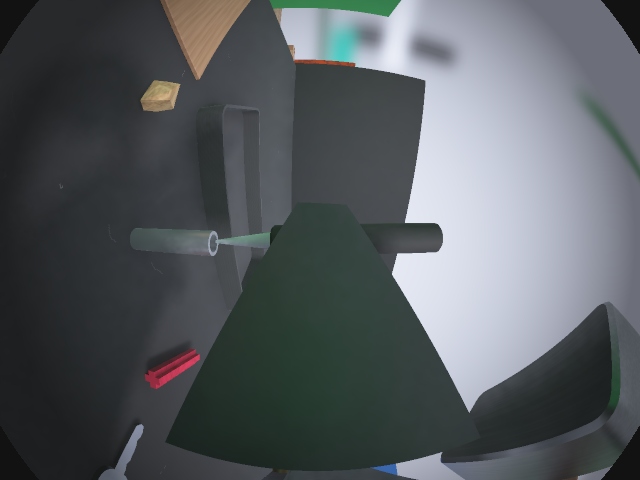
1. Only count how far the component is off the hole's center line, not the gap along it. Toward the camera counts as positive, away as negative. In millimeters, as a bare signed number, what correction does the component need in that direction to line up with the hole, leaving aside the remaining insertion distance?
2
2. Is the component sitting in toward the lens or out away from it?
out
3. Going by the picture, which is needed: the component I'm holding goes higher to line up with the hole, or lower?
lower
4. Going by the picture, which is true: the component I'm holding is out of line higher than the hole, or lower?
higher
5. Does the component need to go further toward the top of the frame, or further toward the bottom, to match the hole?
Further toward the bottom
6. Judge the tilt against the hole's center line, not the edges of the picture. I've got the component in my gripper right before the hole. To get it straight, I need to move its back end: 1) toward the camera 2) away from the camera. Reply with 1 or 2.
2
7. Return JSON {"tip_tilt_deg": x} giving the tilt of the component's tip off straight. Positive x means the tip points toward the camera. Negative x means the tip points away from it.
{"tip_tilt_deg": -3.2}
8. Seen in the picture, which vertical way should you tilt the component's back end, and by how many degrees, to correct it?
Down, 3.4°
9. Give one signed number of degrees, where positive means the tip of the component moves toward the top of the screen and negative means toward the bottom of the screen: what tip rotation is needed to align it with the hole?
3.4
